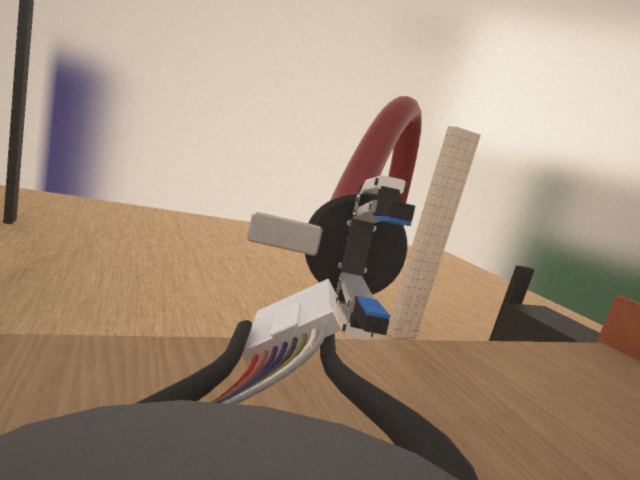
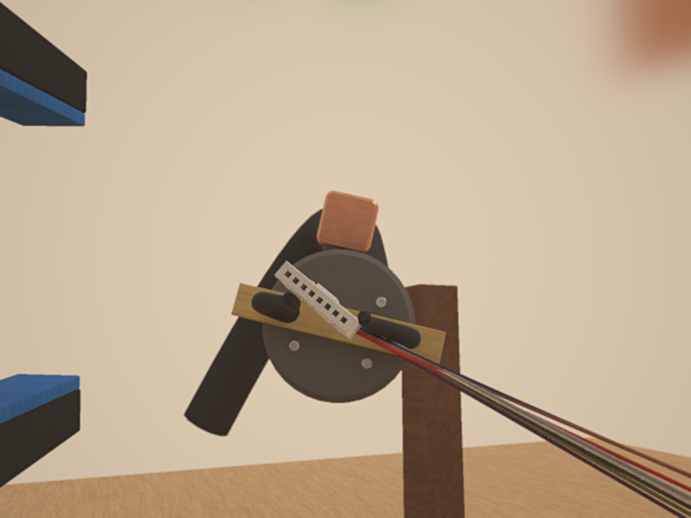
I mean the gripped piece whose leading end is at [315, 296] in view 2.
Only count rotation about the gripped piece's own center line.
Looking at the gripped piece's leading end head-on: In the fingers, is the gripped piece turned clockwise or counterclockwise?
Clockwise
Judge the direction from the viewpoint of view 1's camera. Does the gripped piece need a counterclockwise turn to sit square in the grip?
No
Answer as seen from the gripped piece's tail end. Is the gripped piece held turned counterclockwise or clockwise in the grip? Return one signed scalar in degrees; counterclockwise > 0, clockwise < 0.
26
